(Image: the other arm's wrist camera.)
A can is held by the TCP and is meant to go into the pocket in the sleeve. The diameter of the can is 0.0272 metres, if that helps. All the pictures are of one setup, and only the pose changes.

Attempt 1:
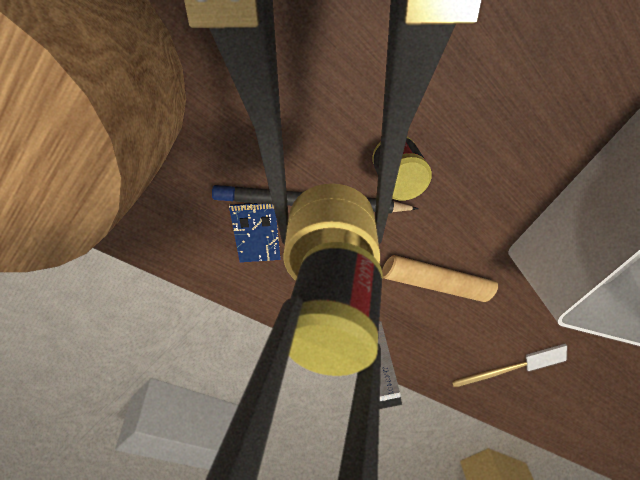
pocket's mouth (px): (331,260)
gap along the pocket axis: 0.45 cm

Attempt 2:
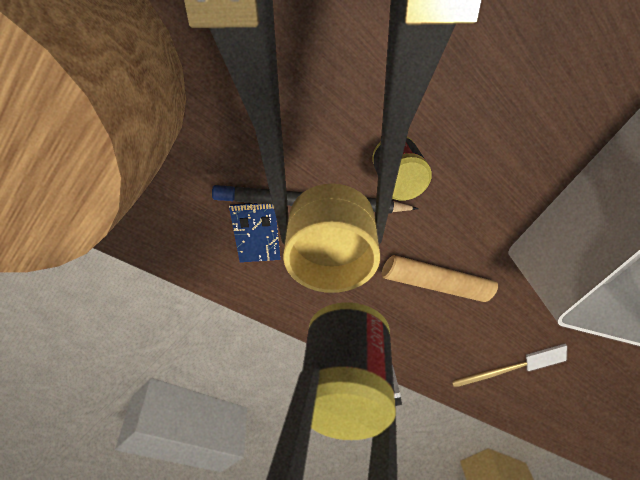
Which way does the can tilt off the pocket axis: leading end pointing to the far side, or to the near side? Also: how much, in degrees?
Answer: 4.3° to the far side
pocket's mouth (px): (331,260)
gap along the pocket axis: 1.53 cm

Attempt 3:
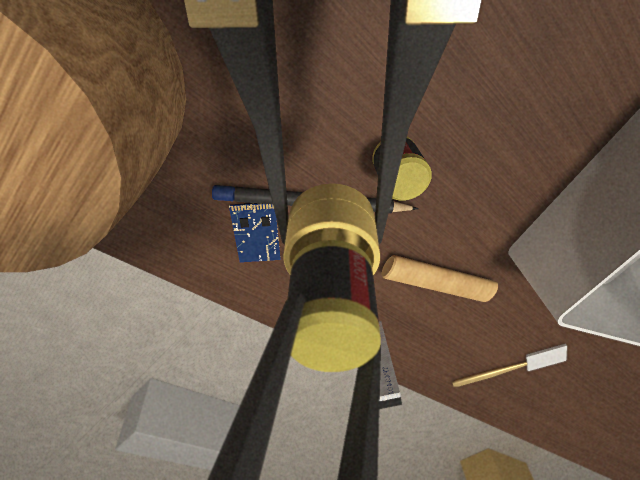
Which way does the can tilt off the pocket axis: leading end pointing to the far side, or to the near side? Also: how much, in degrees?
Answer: 0.0°
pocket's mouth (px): (331,260)
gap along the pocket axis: 0.29 cm

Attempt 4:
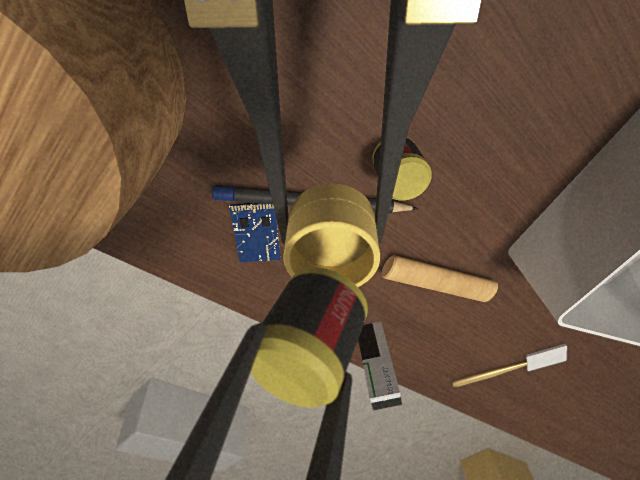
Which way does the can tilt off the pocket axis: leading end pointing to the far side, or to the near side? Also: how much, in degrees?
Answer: 2.8° to the far side
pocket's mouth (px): (331,260)
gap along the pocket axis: 1.26 cm

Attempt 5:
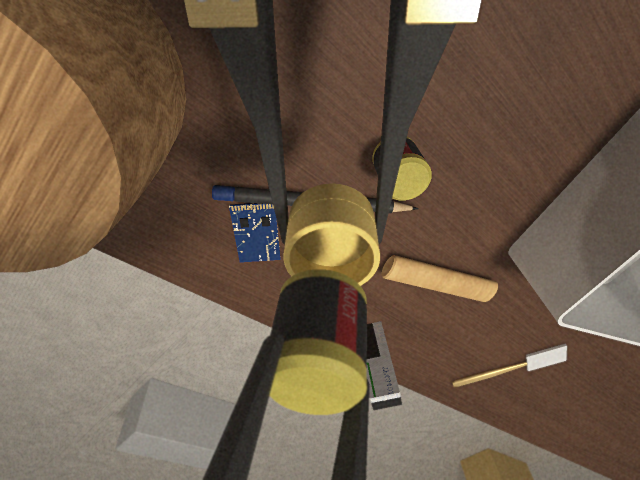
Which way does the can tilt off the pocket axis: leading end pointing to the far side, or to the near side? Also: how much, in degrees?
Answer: 0.0°
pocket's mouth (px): (331,260)
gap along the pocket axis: 1.51 cm

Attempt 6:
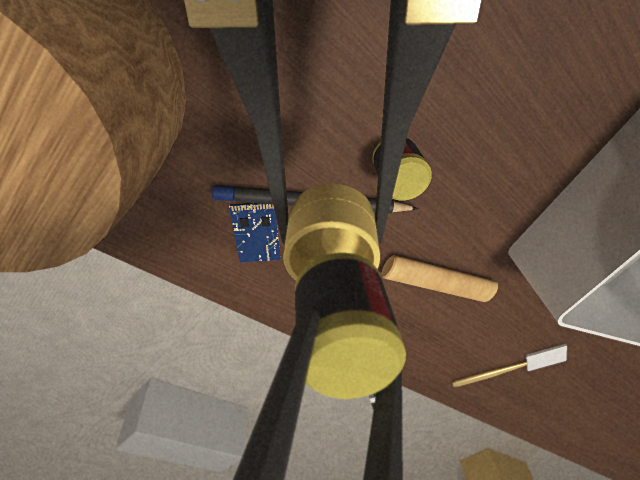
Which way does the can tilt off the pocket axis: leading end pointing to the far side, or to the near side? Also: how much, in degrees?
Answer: 6.2° to the far side
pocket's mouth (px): (331,260)
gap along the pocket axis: 1.29 cm

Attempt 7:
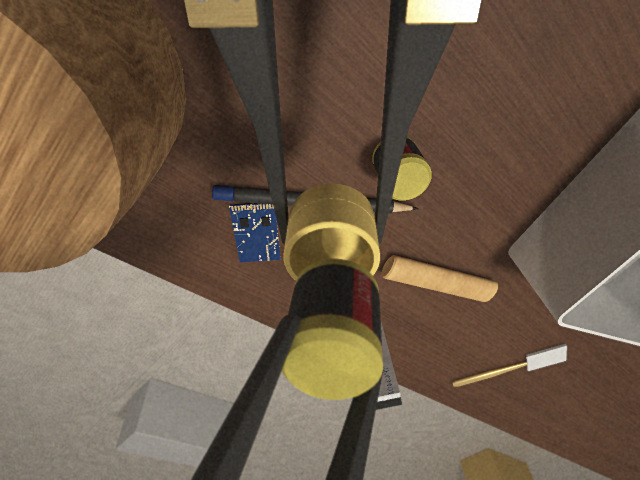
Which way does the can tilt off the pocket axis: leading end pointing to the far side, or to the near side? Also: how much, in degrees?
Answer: 7.0° to the far side
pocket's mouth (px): (331,260)
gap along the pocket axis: 1.12 cm

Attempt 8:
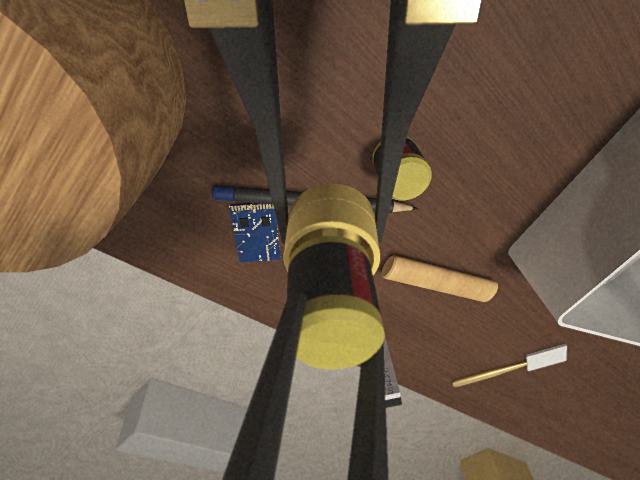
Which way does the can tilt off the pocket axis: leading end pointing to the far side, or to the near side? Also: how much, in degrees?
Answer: 0.8° to the near side
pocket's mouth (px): (331,260)
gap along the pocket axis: 0.33 cm
